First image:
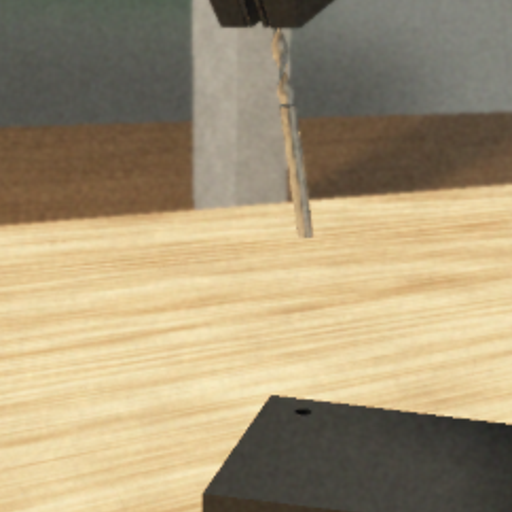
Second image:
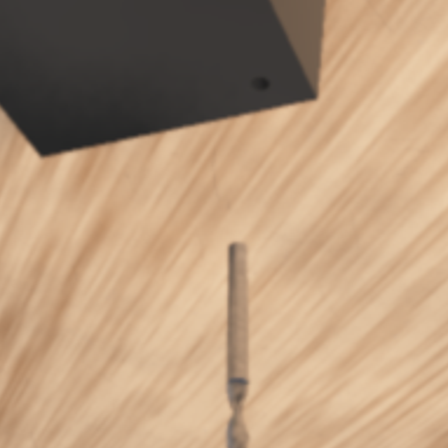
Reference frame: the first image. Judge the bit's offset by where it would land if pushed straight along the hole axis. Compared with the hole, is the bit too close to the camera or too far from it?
Too close

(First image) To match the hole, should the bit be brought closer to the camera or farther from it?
Farther

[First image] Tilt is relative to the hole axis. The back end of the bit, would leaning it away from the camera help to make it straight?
Yes

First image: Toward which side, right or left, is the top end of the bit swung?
left
